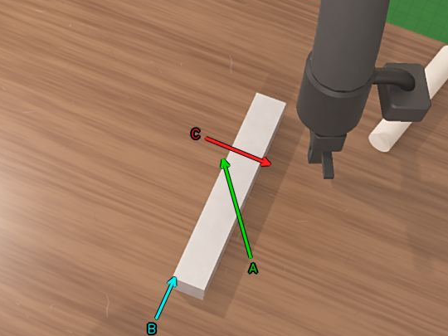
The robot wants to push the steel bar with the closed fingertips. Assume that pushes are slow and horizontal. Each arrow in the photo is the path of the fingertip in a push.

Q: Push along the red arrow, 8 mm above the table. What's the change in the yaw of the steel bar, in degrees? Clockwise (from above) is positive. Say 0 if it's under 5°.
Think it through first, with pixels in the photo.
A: The push goes from (206, 138) to (269, 164).
In the photo, it goes mostly right.
The center of mass is at (230, 192).
The push's line passes above the center of mass.
Pushing right, above the center of mass, turns it clockwise.
Answer: 23
